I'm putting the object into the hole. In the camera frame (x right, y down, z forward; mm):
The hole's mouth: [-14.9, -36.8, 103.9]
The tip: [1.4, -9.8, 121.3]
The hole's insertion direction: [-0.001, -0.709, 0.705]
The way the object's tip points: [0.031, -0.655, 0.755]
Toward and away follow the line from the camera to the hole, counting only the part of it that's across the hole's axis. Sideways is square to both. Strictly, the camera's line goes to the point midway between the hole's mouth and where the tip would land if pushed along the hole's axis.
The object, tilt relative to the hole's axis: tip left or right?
right

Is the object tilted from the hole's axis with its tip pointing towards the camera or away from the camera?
away

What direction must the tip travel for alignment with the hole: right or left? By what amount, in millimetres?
19.5 mm left

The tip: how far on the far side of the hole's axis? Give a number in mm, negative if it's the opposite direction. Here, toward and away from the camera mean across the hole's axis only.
29.4
